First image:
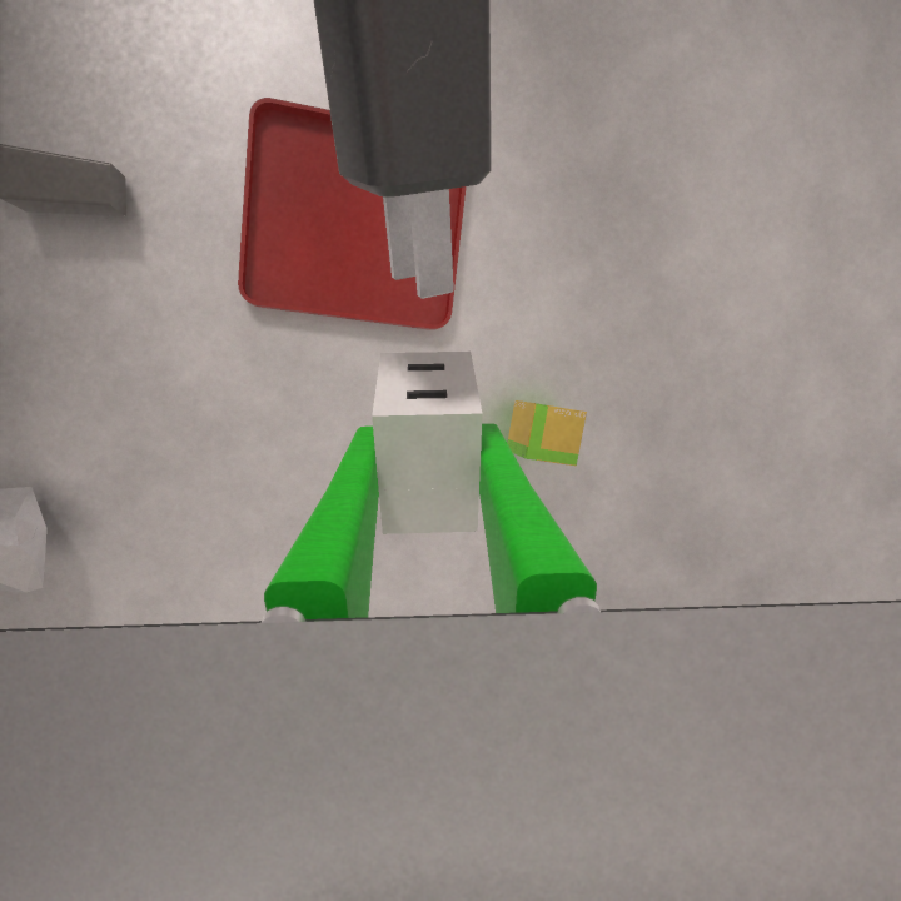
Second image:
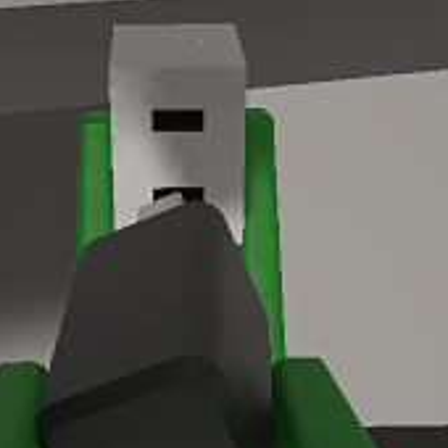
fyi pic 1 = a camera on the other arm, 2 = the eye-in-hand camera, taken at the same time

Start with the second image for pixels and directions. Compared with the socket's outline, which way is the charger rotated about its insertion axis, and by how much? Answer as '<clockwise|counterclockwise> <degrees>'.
counterclockwise 23

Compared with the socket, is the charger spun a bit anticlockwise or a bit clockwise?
anticlockwise

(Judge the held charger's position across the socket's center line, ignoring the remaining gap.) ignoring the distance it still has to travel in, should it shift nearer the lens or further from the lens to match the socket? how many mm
nearer the lens, 5.0 mm

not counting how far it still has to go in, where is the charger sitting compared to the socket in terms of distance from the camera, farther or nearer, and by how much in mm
farther, 5.0 mm

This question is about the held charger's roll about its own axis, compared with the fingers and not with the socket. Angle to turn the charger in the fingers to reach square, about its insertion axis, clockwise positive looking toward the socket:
+23°

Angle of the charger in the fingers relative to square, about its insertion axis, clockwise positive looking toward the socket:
-23°

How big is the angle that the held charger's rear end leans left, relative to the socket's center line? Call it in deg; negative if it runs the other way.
3

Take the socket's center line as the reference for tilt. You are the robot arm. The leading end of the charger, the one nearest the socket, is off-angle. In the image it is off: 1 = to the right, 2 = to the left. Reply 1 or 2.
1
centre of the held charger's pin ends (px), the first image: (421,285)
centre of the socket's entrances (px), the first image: (426,380)
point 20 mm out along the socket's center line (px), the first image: (424,287)
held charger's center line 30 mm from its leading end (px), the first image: (405,90)
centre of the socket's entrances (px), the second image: (178,159)
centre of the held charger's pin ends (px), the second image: (178,241)
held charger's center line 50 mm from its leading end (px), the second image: (164,414)
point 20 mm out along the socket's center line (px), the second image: (181,203)
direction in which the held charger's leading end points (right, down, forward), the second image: [0.04, -0.51, 0.86]
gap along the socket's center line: 22.0 mm
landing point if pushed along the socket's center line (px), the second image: (175,190)
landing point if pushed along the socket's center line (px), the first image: (424,391)
